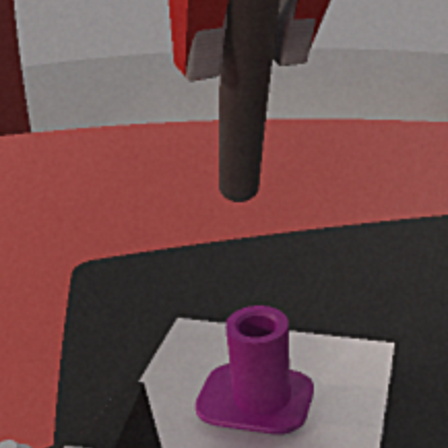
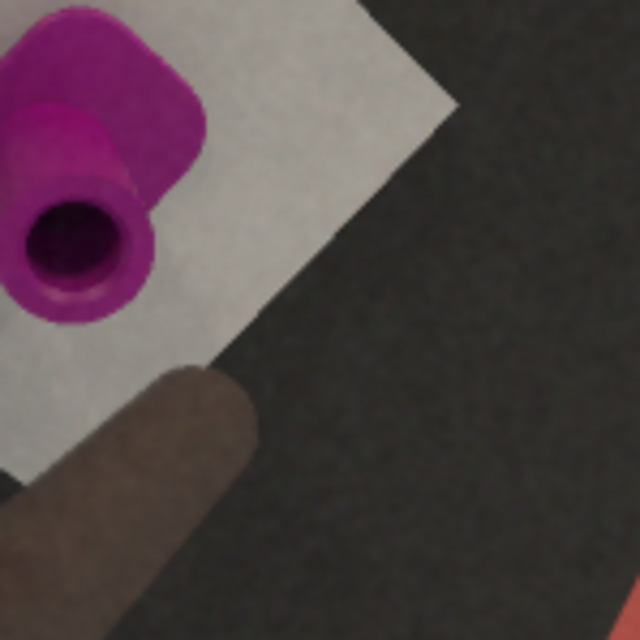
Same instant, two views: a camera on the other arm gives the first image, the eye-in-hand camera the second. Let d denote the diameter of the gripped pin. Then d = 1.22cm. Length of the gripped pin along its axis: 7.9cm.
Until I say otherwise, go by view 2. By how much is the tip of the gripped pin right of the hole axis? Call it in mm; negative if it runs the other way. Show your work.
Tip at (198, 425), hole at (75, 250)
Gap along the axis ≈ 47.0 mm
Pushed straight in, it lands at (122, 245)
Its miss has a component of 46.3 px right
Scale that way ≈ 7.8 px/mm
Offset = 46.3 / 7.8 = 5.9 mm
So: 5.9
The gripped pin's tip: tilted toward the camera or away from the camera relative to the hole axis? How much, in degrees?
away, 20°
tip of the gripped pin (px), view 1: (239, 185)
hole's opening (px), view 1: (256, 323)
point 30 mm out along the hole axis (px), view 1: (251, 243)
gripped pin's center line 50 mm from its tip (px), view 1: (246, 61)
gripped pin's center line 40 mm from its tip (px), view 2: (27, 595)
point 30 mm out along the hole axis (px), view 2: (109, 355)
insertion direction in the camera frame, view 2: [-0.29, -0.23, 0.93]
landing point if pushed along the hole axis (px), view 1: (247, 315)
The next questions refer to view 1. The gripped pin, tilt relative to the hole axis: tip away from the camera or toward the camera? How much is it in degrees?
away, 31°
